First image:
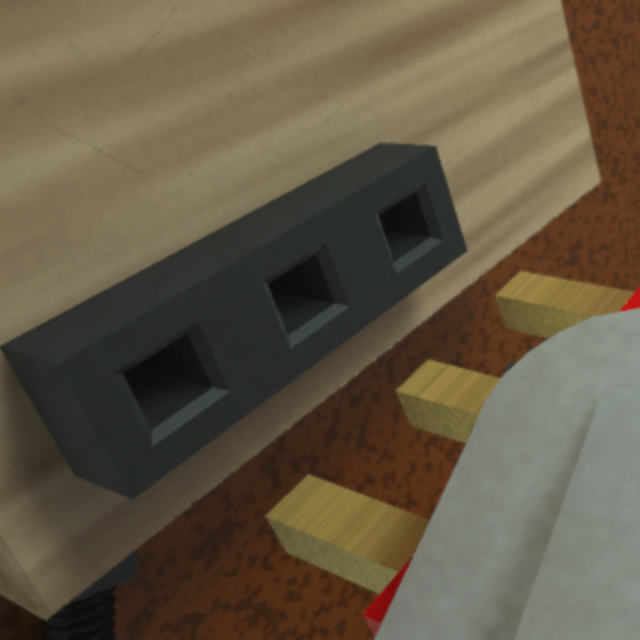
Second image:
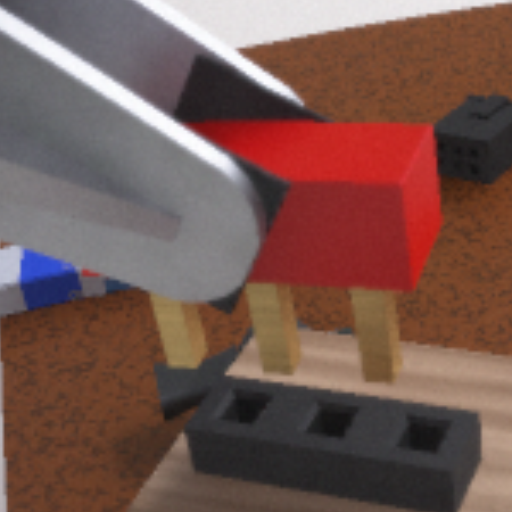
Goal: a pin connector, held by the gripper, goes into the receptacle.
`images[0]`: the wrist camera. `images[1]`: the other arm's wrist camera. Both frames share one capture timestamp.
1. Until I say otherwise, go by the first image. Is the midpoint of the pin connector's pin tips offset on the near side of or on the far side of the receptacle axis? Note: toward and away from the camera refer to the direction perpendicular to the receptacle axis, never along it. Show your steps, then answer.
The first image: leading end at [419, 392], receptacle at [308, 294]
The second image: leading end at [283, 364], receptacle at [329, 419]
Let g be the gap along the axis, d the offset away from the first image's camera, and s the offset downward in the first image
s ≈ 5.6 mm
In the first image it looks 9.5 mm out along the axis: 0.63 g + 0.78 d - 0.04 s = 9.5
In the second image it looks 7.0 mm out along the axis: 0.79 g - 0.57 d - 0.21 s = 7.0
Solving: g = 12.2 mm, d = 2.6 mm
Answer: far side

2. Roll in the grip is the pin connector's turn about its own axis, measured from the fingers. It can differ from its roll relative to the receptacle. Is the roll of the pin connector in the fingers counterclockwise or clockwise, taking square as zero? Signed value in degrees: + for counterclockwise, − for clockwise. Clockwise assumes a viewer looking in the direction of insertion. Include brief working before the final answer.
Across its leading end, its midline runs from [276, 534] to [525, 287]
Square in the fingers, that would run from [276, 534] to [525, 287]
So it's rolled about 0°
Answer: 0

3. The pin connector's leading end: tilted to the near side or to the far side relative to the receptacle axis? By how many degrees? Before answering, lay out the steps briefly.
If it were straight, the pin connector would be seen about 47° from end-on
It's seen about 48° from end-on
Its tail end leans 48 - 47 = 1° to the far side, so its leading end points to the near side
Answer: 1° to the near side

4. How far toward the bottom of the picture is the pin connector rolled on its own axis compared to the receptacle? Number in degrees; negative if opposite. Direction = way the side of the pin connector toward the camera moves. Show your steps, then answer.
Across its leading end, its midline runs from [276, 534] to [525, 287]
Matched to the receptacle, that would run from [270, 522] to [528, 297]
So it's rolled about 5° toward the bottom of the picture
Answer: 5

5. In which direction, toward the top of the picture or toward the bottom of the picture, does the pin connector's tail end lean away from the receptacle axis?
down

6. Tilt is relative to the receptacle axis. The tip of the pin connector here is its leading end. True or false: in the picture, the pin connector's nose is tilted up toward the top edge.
True

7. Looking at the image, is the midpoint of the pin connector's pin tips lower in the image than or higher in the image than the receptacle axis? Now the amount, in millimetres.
5.6 mm lower

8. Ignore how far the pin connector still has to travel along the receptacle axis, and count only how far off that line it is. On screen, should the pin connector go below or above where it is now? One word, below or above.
above

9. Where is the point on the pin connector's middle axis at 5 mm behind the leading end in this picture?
[469, 406]

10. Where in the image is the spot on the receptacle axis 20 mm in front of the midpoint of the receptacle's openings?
[494, 328]

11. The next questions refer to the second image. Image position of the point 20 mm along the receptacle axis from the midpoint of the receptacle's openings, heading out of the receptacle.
[309, 282]

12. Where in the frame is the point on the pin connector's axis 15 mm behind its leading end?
[261, 255]

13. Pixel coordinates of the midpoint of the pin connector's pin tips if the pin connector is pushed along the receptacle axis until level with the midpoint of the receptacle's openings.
[296, 446]

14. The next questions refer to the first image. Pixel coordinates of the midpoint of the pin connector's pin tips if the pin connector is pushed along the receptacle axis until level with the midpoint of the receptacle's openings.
[313, 366]

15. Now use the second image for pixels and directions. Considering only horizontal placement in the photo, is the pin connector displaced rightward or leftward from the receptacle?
It's displaced leftward.

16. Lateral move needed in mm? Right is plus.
4.5 mm
